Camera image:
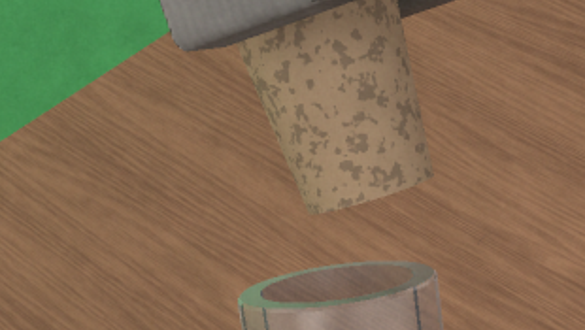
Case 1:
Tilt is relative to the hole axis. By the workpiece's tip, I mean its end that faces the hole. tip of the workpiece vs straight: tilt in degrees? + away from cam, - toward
-2°
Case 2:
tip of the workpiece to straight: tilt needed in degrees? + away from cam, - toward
+2°
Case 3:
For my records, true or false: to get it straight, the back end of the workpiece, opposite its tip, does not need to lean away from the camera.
True
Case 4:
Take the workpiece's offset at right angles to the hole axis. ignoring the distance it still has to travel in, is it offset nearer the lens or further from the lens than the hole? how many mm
nearer the lens, 3.2 mm
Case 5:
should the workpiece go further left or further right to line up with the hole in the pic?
further left
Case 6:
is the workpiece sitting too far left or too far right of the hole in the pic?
too far right
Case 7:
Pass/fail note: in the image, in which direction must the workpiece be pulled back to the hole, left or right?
Left
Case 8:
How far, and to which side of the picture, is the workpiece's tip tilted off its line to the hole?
10° to the right
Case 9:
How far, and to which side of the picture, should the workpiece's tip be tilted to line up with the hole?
10° to the left
